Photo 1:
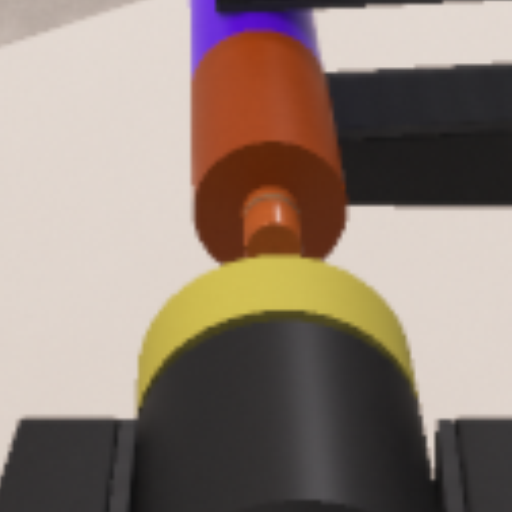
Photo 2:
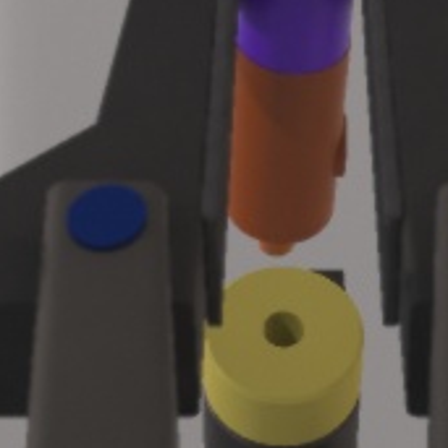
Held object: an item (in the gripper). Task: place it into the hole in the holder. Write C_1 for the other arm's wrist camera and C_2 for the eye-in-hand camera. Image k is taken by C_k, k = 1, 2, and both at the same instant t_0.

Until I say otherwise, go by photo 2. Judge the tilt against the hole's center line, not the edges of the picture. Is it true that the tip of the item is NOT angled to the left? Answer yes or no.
no
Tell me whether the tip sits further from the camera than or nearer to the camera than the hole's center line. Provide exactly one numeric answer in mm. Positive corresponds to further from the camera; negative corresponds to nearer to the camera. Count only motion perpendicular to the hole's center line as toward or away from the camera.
-0.6
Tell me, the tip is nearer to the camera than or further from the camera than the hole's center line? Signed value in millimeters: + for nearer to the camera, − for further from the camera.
0.6
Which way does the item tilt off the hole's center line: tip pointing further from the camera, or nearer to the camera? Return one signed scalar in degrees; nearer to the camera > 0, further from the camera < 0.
0
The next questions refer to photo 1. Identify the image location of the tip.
(273, 248)
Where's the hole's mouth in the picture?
(274, 369)
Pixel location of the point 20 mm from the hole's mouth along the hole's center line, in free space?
(261, 202)
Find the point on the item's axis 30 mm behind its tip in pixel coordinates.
(256, 63)
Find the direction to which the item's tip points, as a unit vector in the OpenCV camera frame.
[0.05, 0.39, -0.92]
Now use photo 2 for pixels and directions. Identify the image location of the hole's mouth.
(283, 329)
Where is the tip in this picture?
(276, 241)
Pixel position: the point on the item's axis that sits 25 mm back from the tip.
(293, 29)
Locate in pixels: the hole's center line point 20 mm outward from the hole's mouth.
(287, 175)
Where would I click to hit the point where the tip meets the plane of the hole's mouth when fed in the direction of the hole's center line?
(274, 333)
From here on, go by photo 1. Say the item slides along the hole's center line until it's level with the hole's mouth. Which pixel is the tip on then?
(283, 355)
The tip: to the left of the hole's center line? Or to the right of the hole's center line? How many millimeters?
Right, 0.6 mm
